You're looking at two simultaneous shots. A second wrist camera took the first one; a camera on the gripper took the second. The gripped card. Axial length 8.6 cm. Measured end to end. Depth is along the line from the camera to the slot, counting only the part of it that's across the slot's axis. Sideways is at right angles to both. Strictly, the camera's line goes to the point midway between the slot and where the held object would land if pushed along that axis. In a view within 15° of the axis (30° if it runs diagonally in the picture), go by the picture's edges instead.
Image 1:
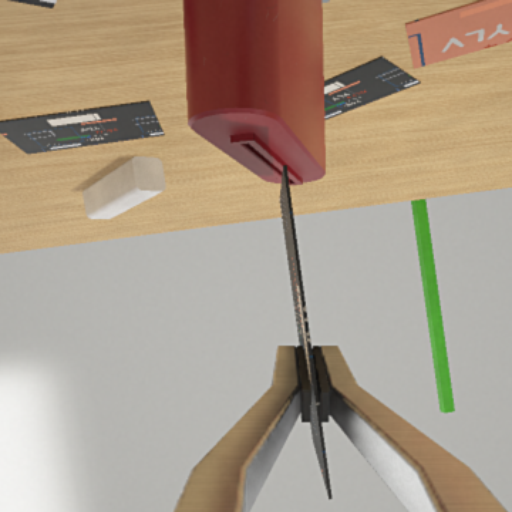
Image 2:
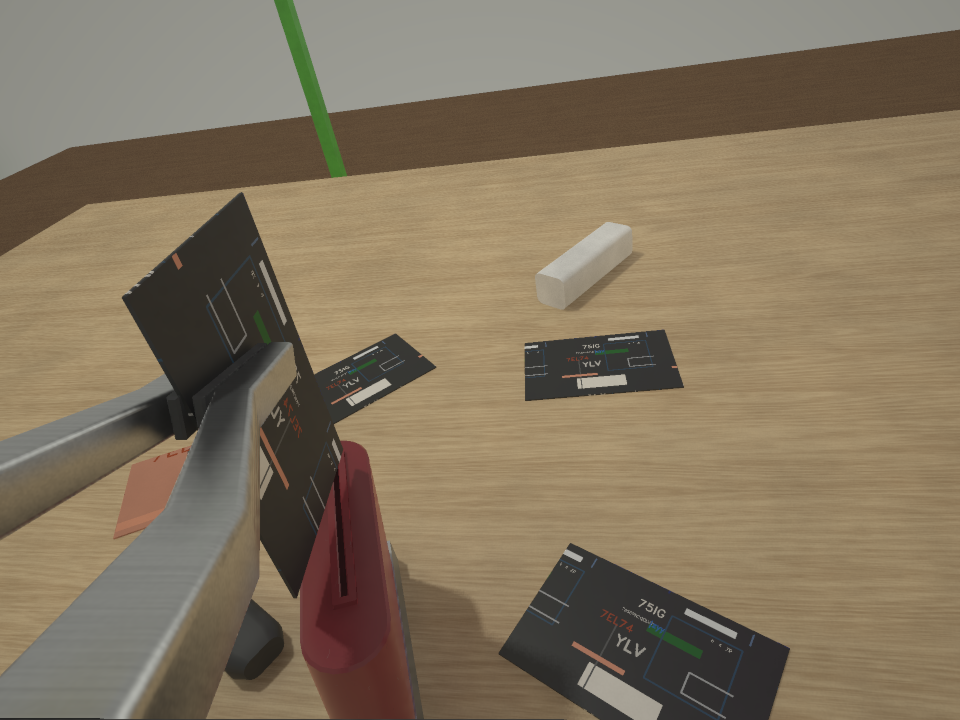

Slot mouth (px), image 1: [272, 167]
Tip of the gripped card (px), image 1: [282, 184]
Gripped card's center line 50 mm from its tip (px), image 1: [305, 351]
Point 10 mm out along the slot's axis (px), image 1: [273, 201]
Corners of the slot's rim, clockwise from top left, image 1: [242, 144], [248, 144], [294, 183], [290, 184]
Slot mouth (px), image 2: [338, 515]
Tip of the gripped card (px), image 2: [322, 514]
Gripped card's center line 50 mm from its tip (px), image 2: [258, 375]
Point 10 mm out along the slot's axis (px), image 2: [332, 493]
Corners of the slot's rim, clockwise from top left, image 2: [331, 455], [337, 454], [347, 592], [340, 593]
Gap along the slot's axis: 6 mm
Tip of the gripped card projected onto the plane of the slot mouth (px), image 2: [326, 528]
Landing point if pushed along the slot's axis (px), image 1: [281, 163]
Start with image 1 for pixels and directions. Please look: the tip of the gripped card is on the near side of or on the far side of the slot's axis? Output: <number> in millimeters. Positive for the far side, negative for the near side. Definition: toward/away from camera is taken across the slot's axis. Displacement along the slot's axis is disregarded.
-4
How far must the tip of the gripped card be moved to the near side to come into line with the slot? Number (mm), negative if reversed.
-4
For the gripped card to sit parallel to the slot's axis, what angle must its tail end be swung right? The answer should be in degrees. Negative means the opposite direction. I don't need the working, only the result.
-6
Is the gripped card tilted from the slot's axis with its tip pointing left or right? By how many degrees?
Left, 6°
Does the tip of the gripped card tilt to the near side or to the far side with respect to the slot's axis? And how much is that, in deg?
Near side, 1°
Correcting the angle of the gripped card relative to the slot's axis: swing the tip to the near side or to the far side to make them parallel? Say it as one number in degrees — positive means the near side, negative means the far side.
-1
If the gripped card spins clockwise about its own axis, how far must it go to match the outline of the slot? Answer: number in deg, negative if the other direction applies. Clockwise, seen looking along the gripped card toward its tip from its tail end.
-15
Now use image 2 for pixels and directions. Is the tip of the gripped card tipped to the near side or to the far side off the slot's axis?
Near side
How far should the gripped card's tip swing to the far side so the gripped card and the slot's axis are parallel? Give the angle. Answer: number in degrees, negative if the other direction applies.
+4
